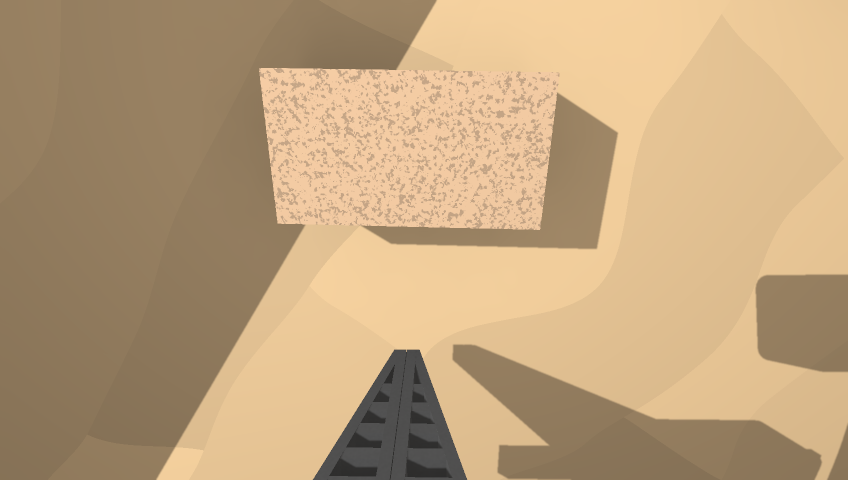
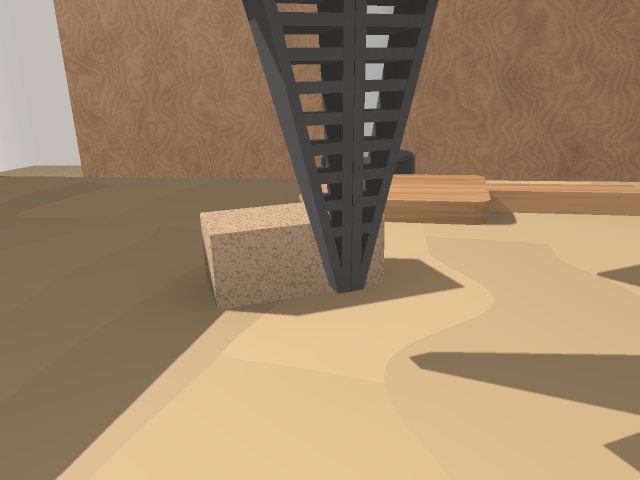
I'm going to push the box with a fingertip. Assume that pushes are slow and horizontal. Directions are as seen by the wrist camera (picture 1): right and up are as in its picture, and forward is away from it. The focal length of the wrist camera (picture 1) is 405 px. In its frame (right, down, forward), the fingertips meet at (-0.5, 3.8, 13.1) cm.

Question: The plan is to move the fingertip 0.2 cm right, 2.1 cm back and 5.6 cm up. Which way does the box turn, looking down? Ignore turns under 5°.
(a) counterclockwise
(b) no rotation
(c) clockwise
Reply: b

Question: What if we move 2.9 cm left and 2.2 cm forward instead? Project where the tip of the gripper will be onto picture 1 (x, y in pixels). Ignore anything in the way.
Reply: (332, 341)

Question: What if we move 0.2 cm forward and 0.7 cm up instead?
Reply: (407, 335)

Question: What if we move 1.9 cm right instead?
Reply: (464, 358)
